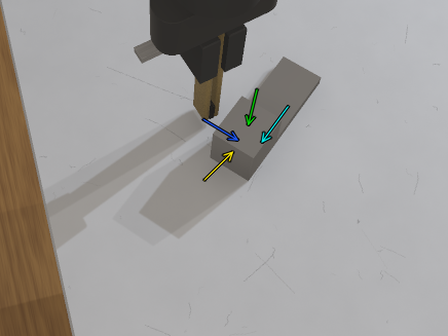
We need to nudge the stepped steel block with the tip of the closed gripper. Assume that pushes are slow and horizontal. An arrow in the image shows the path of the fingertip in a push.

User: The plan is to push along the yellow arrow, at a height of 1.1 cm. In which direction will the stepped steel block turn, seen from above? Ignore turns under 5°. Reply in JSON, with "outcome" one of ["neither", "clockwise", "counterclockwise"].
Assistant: {"outcome": "neither"}
